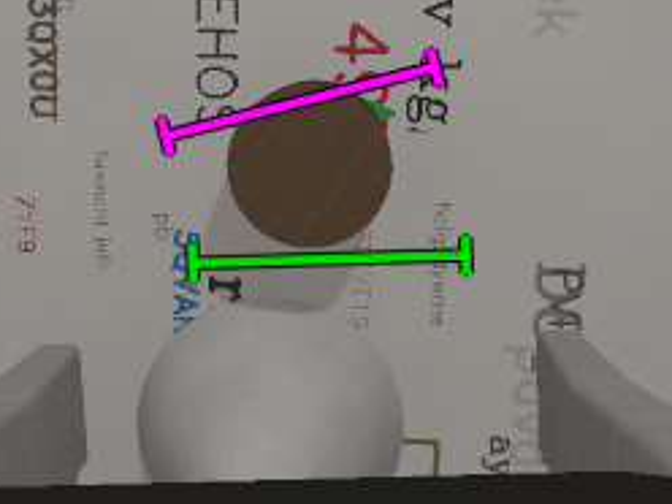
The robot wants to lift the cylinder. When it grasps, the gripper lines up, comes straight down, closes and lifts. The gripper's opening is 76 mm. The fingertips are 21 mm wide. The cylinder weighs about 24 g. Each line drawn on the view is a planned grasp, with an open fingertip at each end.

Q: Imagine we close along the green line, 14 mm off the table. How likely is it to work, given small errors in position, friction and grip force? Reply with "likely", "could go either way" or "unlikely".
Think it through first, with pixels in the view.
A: Open fingertips: [192, 263] and [465, 255]
Way in: clear.
The fingers overlap it by 14 mm from their tips.
They only catch its edge, so the first finger pushes it aside.
Answer: unlikely
